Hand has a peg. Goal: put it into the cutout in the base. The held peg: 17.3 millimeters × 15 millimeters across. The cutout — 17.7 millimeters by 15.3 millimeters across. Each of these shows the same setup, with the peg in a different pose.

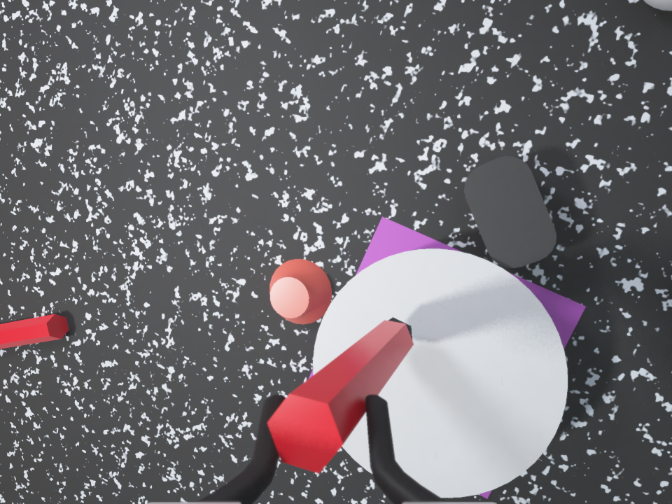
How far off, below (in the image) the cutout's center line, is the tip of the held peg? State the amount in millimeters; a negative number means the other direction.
-1.9
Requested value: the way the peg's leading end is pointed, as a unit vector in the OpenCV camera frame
[0.32, -0.03, 0.95]

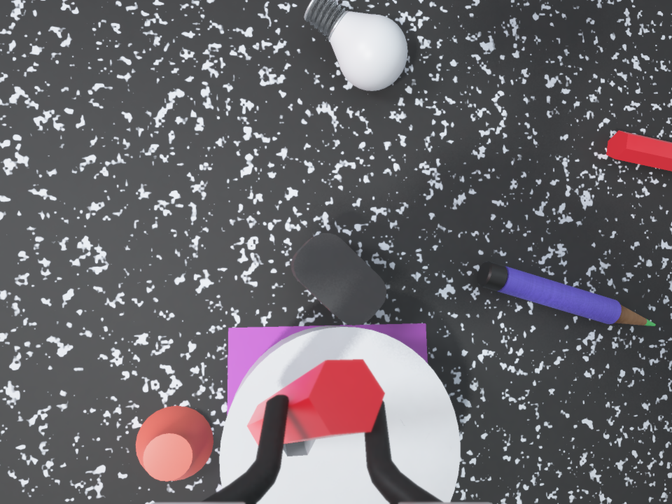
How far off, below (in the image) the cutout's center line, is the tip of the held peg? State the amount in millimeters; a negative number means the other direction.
-10.6
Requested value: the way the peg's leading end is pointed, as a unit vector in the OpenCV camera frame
[-0.31, 0.40, 0.86]

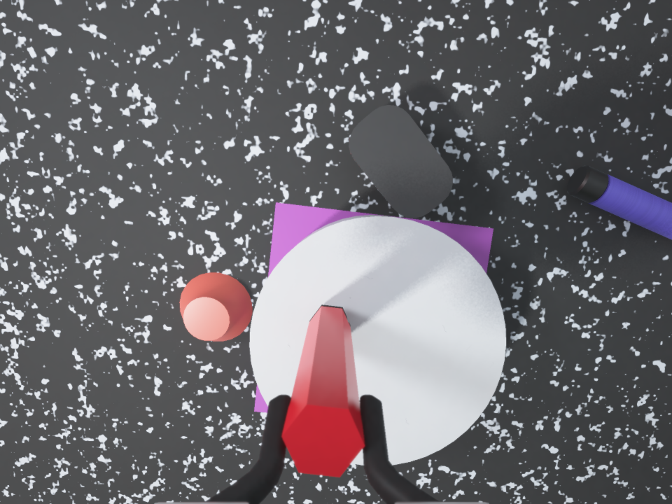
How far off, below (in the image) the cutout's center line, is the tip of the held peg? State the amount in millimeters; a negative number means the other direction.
-0.1
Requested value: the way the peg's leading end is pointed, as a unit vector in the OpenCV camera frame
[0.00, -0.11, 0.99]
